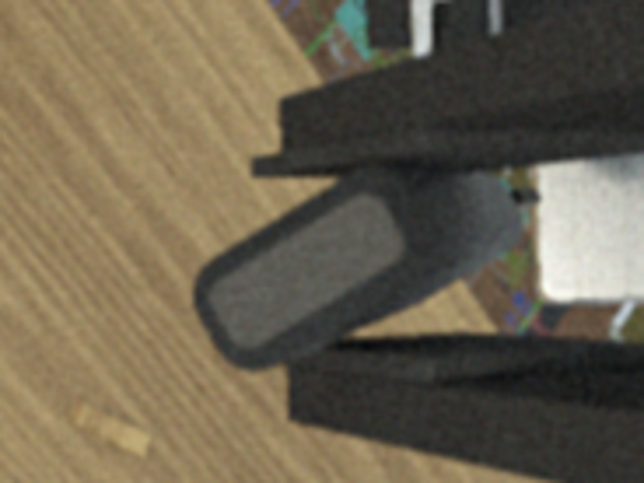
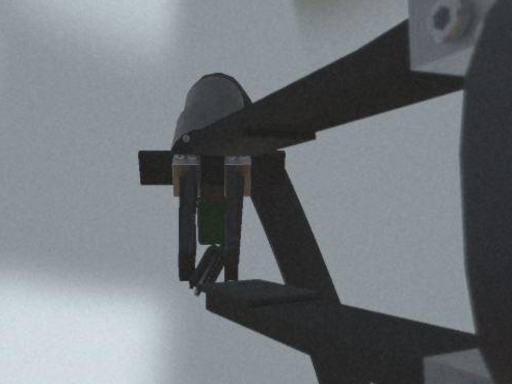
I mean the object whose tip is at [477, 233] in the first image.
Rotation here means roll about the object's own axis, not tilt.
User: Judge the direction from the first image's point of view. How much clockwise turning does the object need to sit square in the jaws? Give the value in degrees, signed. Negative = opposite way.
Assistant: 29

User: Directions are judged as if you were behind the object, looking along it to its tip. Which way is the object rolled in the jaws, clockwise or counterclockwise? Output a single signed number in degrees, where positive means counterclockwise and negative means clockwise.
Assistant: 29

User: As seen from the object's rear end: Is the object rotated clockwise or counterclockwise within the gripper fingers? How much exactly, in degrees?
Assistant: Counterclockwise, 29°

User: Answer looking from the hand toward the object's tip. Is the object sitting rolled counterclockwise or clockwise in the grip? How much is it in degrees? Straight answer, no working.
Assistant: Counterclockwise, 29°

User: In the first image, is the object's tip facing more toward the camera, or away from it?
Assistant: Away
